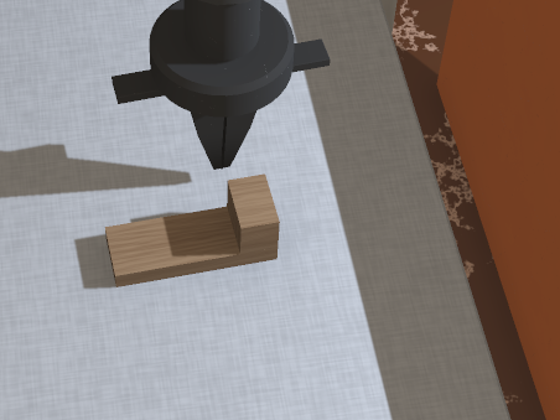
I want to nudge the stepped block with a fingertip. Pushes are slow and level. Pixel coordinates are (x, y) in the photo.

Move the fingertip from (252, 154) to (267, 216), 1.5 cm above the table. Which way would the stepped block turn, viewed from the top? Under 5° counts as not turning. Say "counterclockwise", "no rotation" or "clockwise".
clockwise
